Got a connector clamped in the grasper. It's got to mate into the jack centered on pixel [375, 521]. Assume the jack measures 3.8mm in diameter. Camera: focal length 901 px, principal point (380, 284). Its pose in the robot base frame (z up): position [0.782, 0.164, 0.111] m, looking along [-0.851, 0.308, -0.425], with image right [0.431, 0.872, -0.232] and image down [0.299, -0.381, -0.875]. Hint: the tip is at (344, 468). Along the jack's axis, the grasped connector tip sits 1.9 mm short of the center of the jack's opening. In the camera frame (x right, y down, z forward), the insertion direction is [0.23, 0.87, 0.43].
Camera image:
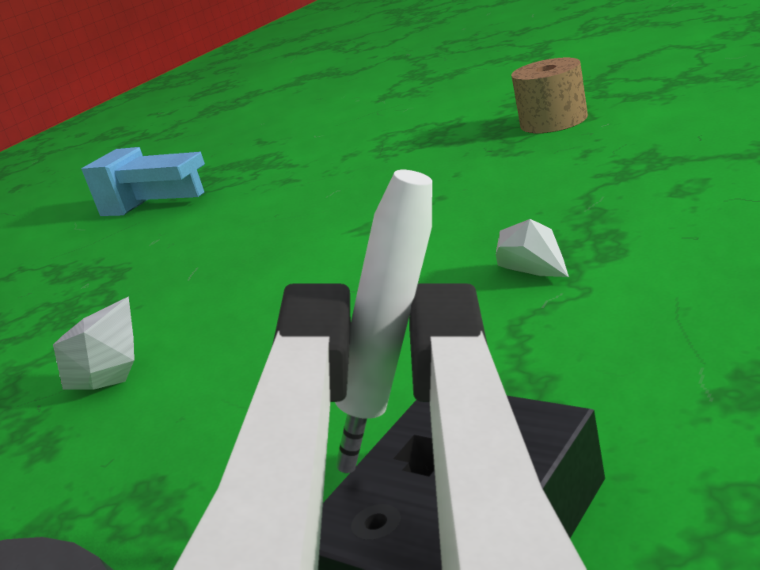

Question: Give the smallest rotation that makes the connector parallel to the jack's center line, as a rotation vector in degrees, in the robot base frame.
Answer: [22, -12, 0]
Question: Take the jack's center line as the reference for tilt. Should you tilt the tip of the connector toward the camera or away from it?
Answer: toward
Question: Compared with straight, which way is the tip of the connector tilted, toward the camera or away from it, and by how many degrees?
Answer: Away from the camera, 6°
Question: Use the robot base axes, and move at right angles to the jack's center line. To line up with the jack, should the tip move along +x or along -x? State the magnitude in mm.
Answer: +x, 14 mm
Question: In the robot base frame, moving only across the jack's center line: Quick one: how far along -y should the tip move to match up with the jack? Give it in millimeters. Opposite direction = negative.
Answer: 1
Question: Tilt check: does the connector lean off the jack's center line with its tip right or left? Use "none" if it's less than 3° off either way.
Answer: Left
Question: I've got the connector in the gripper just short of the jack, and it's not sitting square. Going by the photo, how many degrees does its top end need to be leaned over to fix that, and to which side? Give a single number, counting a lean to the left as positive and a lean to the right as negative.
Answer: 24°
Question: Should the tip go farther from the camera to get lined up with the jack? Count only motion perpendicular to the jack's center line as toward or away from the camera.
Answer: No
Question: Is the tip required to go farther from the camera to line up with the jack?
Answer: No
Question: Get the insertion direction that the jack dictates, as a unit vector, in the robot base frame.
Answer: [0.00, 0.00, -1.00]
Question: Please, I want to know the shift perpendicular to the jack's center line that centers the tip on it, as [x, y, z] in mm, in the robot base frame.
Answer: [13.8, -1.1, 0.0]
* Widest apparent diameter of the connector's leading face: 14 px
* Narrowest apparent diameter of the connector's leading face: 9 px
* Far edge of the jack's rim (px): (373, 514)
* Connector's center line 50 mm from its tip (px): (406, 204)
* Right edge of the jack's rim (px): (386, 518)
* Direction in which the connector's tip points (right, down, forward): [-0.20, 0.88, 0.44]
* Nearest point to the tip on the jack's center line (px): (372, 512)
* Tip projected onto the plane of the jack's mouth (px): (347, 477)
